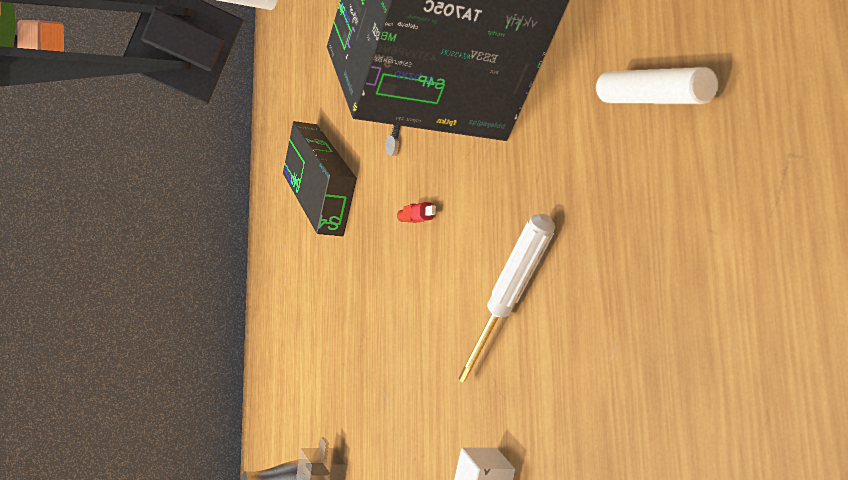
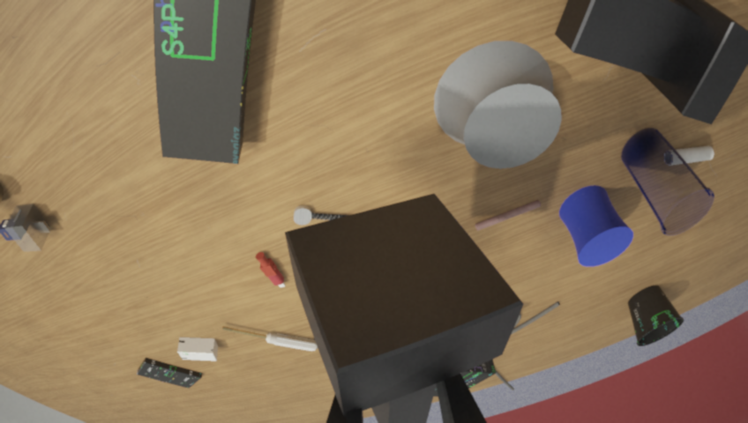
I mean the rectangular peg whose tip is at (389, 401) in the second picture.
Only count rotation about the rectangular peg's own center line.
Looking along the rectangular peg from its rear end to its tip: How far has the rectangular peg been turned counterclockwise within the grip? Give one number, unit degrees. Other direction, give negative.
20.1
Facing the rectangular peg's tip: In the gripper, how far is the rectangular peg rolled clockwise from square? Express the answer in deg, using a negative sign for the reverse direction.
20.1
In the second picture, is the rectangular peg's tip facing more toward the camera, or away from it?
Away
